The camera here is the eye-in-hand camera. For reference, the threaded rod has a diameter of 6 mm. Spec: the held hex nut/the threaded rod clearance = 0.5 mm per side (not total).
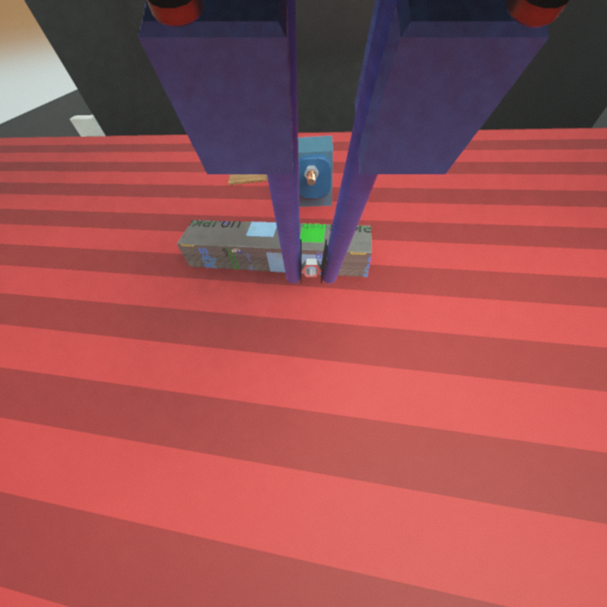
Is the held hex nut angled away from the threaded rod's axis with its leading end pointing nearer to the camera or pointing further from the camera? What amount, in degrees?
Hard to tell from this view: probably between 13° nearer and 21° further. I'd look again from closer, or from another side.
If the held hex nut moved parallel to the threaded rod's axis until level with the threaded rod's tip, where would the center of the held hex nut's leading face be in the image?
(313, 186)
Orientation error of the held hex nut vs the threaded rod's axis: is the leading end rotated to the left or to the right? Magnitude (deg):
Can't tell exactly from this view: probably between 11° left and 22° right. A closer look or another angle would help.
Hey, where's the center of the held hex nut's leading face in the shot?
(311, 264)
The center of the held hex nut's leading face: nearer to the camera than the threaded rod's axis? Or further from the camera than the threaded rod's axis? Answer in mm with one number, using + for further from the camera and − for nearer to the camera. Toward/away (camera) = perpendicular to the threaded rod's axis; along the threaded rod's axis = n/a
3.4
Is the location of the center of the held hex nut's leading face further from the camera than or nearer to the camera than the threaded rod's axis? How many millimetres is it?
3.4 mm further
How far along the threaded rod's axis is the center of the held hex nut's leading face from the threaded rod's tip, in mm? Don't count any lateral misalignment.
84.7 mm
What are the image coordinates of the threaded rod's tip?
(311, 181)
